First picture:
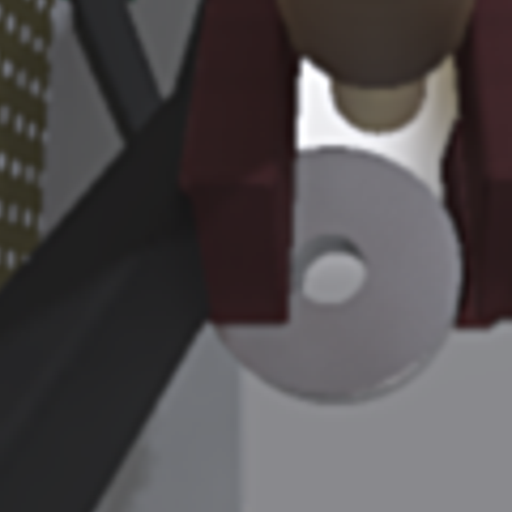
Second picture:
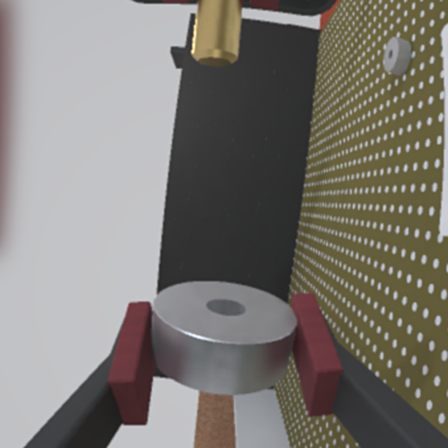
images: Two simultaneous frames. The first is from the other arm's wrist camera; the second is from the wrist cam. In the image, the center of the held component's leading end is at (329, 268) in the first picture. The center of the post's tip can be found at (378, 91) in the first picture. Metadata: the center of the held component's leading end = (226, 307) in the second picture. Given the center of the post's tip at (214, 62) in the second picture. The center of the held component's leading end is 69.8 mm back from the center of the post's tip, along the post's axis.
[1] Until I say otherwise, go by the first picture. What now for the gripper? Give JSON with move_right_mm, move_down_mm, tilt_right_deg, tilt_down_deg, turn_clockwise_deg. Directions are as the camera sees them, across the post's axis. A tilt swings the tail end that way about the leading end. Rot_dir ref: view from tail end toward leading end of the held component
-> {"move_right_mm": 8.8, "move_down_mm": -14.7, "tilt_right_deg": -3, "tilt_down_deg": -5, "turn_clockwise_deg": 0}
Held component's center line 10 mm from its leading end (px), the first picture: (334, 279)
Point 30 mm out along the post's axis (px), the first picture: (379, 140)
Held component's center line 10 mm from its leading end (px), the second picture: (222, 335)
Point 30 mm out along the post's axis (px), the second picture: (204, 174)
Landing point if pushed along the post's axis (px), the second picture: (245, 79)
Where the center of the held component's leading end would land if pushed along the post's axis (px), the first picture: (304, 209)
